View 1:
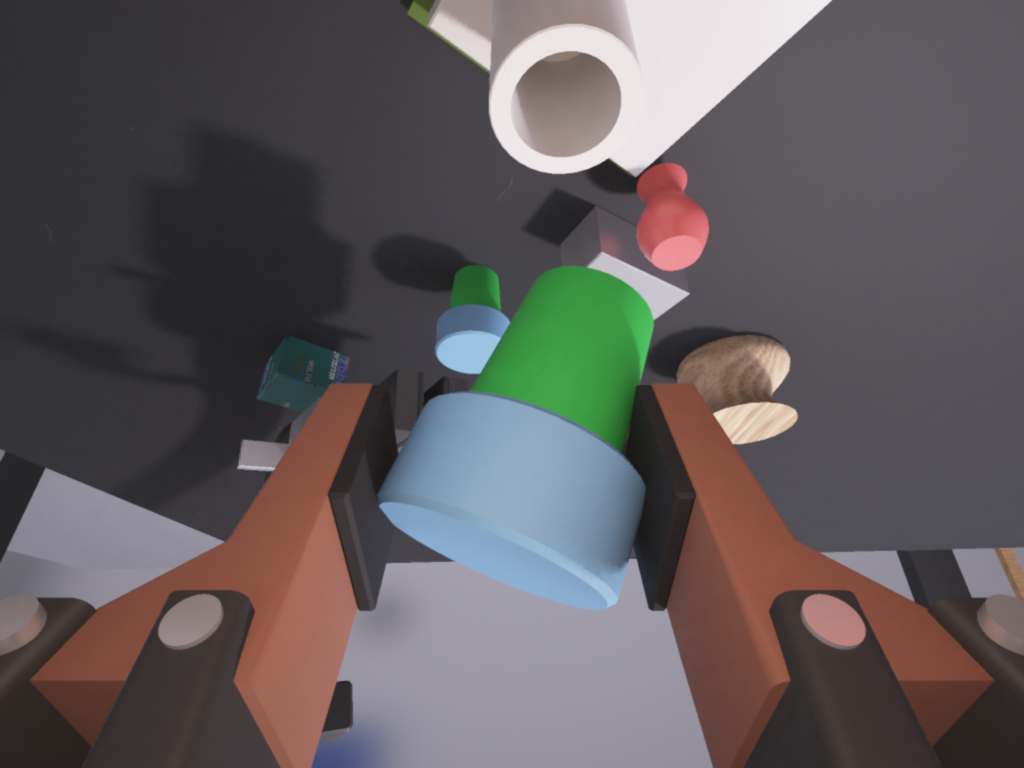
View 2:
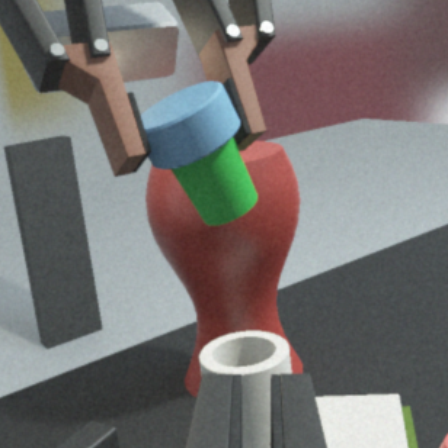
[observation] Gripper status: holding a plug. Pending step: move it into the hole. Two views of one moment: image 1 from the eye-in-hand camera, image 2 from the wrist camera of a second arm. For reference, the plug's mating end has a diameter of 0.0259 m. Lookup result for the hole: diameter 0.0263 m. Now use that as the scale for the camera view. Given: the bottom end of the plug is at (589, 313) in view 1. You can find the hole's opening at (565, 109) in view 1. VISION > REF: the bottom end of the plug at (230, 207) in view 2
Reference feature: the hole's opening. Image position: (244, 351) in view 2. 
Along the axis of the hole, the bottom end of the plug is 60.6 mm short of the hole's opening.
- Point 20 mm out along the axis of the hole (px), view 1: (570, 163)
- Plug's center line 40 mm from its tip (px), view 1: (505, 518)
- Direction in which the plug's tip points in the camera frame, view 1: [0.37, -0.81, 0.45]
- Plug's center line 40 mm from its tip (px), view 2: (183, 119)
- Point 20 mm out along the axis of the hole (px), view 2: (238, 305)
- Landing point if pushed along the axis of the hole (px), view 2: (247, 350)
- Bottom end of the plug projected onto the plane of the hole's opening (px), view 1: (570, 111)
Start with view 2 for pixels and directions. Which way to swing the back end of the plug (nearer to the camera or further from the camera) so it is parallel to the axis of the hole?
Further
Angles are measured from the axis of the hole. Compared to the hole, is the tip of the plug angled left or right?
Right.
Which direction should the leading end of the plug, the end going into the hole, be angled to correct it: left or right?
left
